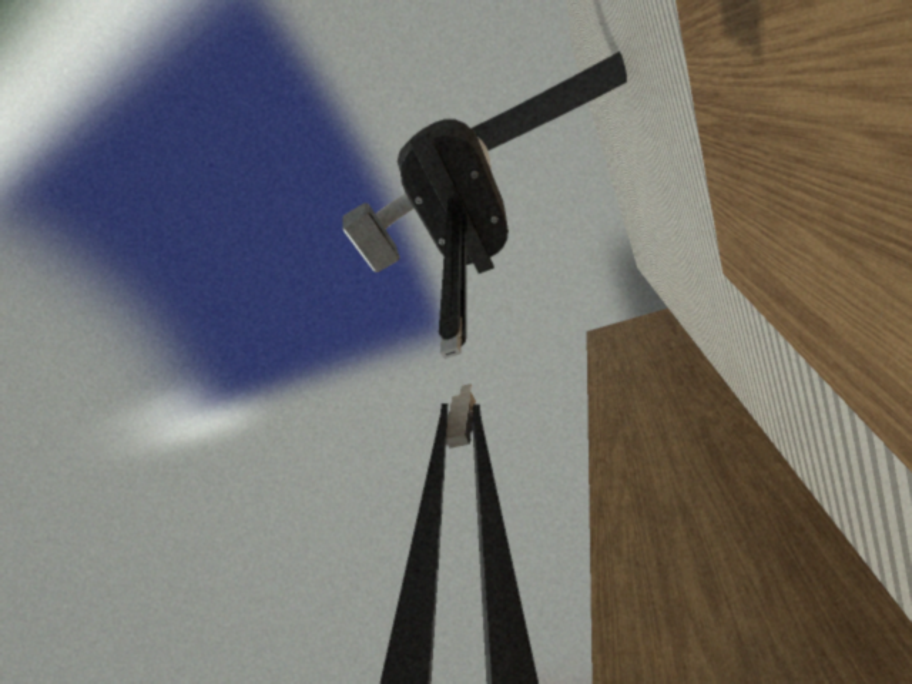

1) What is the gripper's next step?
Tilt the gripped component's back end 6.2° right and 12.9° farther from the camera, pivoting on its tip. Roll it 2.3° counterclockwise, as seen from its back end. Shift the gripped component 6.8 mm left. Then slide it straight in.

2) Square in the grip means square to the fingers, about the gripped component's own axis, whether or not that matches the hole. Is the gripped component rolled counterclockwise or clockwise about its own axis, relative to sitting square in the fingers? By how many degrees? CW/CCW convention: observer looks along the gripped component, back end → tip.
Unclear from this view: probably between 0.0° and 50.0° counterclockwise. A closer look or another angle would help.

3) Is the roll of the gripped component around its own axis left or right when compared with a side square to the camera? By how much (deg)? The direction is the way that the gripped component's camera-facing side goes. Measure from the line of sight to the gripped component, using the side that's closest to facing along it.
Unclear from this view: somewhere between 39.0° left and 11.0° right. I'd look again from closer, or from another side.
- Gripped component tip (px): [466, 385]
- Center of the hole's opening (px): [450, 353]
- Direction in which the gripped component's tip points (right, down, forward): [0.11, -0.51, 0.85]
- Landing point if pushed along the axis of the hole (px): [466, 353]
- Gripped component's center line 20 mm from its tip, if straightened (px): [466, 428]
